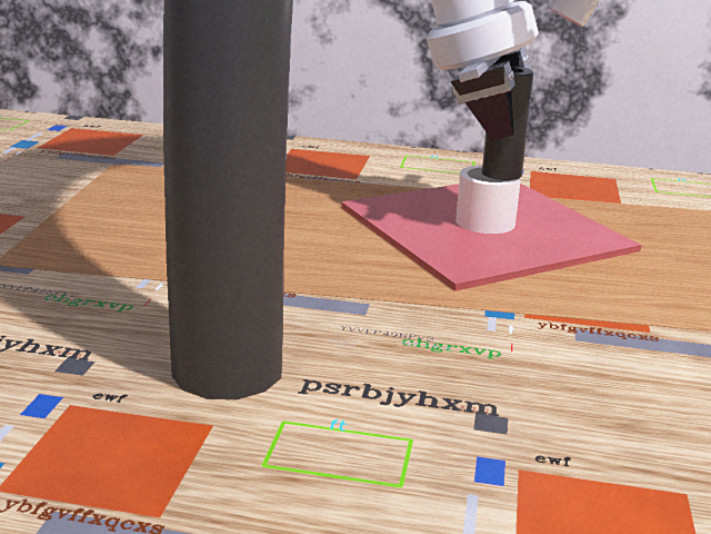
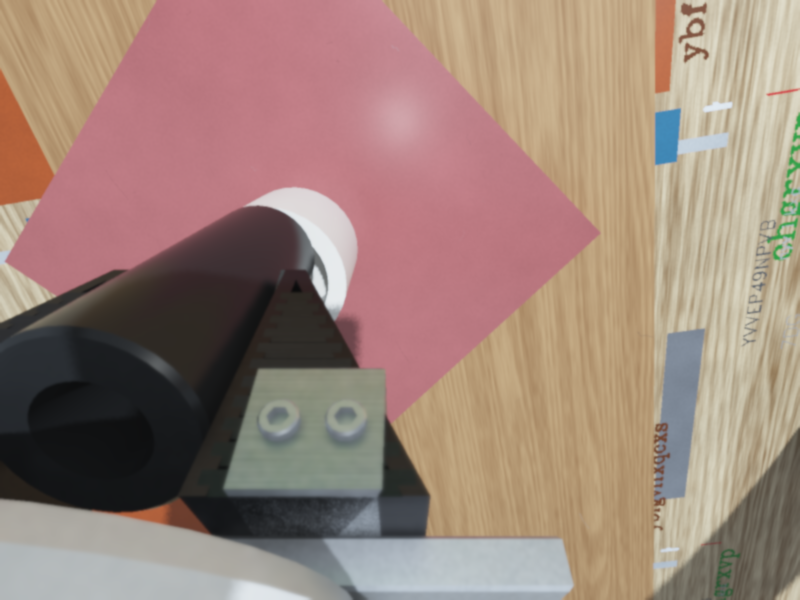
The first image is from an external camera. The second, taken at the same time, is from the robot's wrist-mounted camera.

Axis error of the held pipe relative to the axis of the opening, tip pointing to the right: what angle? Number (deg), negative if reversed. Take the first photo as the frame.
0
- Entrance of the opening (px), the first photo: (490, 174)
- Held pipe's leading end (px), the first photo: (501, 173)
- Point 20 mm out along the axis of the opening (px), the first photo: (493, 148)
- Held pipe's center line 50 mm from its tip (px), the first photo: (508, 107)
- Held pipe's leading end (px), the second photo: (263, 256)
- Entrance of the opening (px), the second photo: (271, 281)
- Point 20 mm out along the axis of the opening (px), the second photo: (250, 308)
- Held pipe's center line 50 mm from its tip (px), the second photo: (185, 337)
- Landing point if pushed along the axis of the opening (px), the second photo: (265, 254)
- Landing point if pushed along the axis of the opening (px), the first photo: (501, 176)

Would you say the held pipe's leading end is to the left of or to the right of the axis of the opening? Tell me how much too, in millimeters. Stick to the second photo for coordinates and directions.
Left, 1.0 mm
